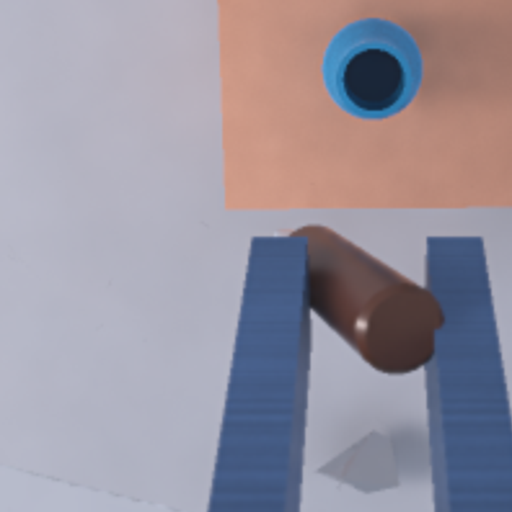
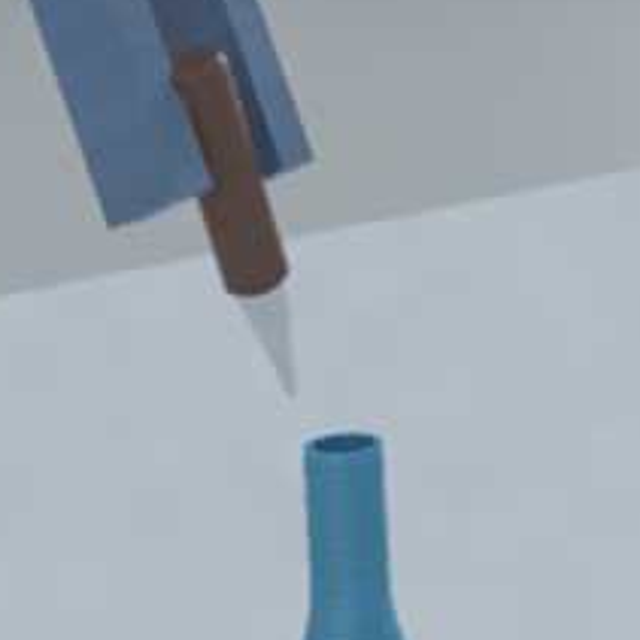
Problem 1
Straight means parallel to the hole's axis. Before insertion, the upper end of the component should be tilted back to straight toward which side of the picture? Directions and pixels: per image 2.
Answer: Right
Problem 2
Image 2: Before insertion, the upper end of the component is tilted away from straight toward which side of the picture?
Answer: Left
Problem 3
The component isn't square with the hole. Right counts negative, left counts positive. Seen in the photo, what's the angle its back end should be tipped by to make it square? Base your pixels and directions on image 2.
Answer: -12°
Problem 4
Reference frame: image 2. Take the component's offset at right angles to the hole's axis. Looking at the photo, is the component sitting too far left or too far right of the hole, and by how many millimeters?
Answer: Too far left, 8.7 mm
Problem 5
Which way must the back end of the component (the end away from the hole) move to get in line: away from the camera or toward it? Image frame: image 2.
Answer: Away from the camera
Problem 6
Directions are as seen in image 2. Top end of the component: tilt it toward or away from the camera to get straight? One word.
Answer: away
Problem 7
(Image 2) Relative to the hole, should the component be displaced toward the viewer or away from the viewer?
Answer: Toward the viewer
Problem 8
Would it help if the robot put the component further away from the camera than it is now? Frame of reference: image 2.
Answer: No
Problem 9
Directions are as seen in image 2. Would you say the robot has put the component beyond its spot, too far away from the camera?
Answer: Yes
